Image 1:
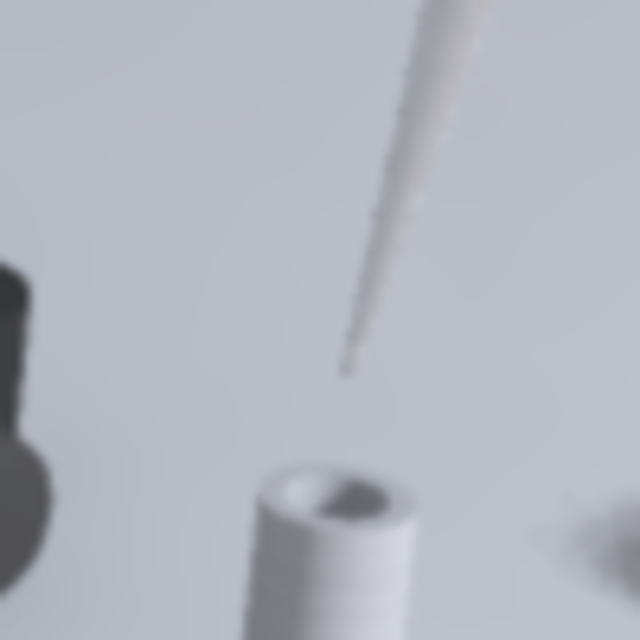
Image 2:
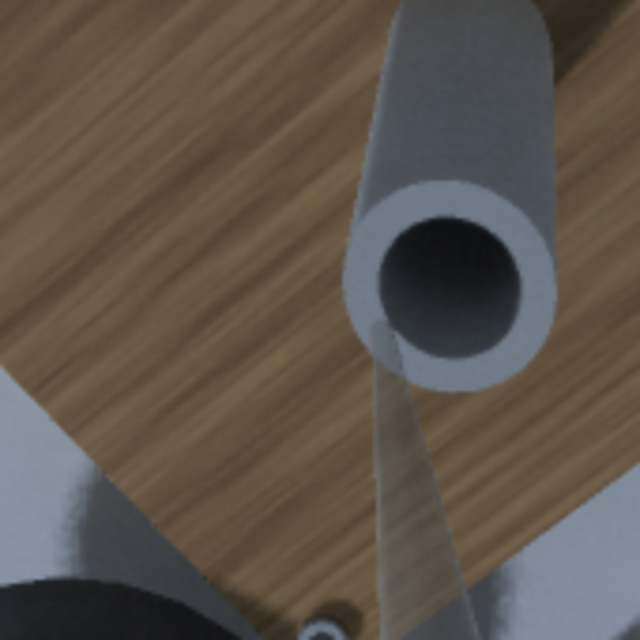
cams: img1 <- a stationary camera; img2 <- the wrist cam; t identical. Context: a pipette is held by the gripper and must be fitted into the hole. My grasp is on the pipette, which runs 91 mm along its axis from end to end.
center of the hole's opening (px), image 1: x=337, y=497
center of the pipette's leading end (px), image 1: x=346, y=372
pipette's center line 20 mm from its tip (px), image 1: x=404, y=181
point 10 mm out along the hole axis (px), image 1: x=348, y=405
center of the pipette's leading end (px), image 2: x=381, y=329
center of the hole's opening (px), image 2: x=450, y=289
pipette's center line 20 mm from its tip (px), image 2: x=409, y=505
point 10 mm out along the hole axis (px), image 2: x=446, y=335
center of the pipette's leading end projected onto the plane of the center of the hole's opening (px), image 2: x=392, y=258
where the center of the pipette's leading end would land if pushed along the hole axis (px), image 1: x=330, y=516

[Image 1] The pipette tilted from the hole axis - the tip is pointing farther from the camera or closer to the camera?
closer

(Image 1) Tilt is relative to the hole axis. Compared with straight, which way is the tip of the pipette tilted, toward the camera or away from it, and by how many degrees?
Toward the camera, 11.9°

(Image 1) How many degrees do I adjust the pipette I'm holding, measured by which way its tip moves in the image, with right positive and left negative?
10.1°

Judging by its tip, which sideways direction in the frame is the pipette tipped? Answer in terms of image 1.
Left

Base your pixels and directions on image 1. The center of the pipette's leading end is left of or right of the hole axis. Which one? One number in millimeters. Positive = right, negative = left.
-0.5

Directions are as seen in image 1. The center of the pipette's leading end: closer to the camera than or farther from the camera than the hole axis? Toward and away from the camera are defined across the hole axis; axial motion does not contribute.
closer

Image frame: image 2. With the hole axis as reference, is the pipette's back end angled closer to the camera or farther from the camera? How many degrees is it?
12.6° farther
